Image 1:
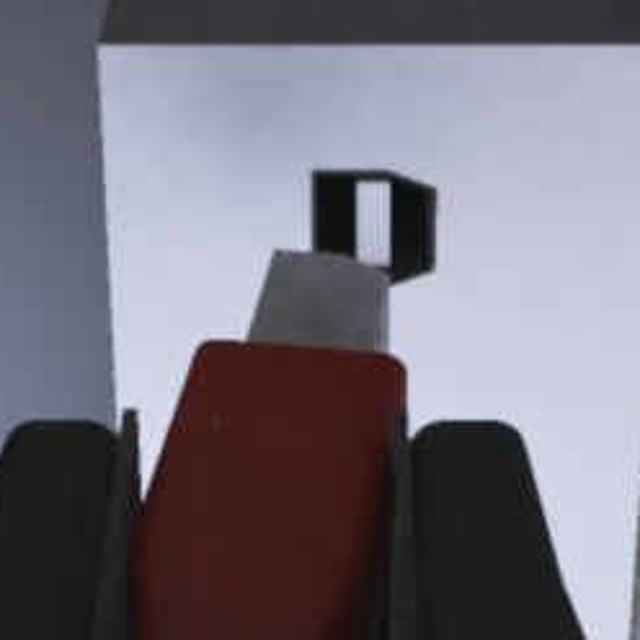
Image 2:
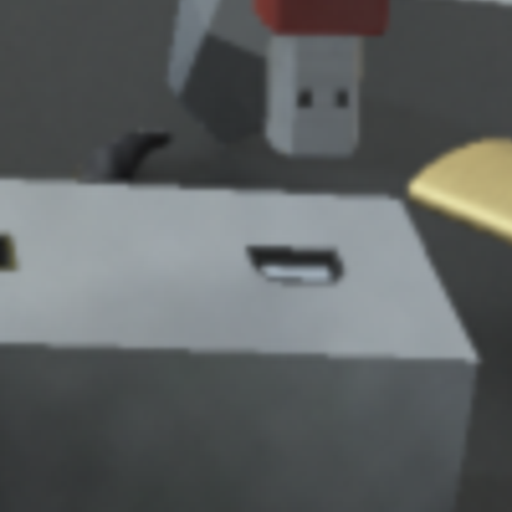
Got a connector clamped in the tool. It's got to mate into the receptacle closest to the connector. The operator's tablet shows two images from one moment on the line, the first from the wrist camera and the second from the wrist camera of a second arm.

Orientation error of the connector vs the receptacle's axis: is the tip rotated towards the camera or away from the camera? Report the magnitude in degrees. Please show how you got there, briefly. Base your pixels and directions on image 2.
If it were straight, the connector would be seen about 69° from end-on
It's seen about 77° from end-on
Its rear end leans 77 - 69 = 8° away from the camera, so its tip points towards the camera
Answer: towards, 8 degrees
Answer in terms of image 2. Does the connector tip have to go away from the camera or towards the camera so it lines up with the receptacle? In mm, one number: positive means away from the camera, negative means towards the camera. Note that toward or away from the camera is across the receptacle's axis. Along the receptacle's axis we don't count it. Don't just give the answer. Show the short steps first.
Image 2: tip at (314, 148), receptacle at (297, 265)
Image 1: tip at (332, 304), receptacle at (373, 230)
Let g be the gap along the axis, d the offset away from image 2's camera, and s the offset to the right in image 2
s ≈ 0.2 mm
In image 2 it looks 11.3 mm out along the axis: 0.92 g + 0.4 d = 11.3
In image 1 it looks -2.8 mm across the axis (right is positive): -0.97 d + 0.25 s = -2.8
Solving: g = 11.0 mm, d = 2.9 mm
Answer: -2.9
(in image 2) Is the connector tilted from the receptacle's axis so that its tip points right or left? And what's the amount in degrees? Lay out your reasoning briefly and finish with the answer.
Tip at (314, 148)
10 mm back along its center line: (318, 45)
If it were straight, that would be at (327, 49)
The difference has a component of 9.5 px left
At about 10.59 px/mm, that's 9.5 / 10.59 = 0.9 mm
Its rear end leans asin(0.9 / 10) = 5° that way, so its tip points right
Answer: right, 5 degrees
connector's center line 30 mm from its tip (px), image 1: (248, 626)
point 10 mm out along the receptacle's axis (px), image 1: (376, 305)
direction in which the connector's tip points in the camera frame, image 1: [0.15, -0.51, 0.85]
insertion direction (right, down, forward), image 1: [0.00, -0.46, 0.89]
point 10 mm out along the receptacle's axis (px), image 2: (309, 169)
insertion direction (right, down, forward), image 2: [-0.12, 0.91, 0.40]
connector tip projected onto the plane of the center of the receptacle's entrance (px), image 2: (300, 253)
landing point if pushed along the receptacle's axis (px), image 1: (332, 220)
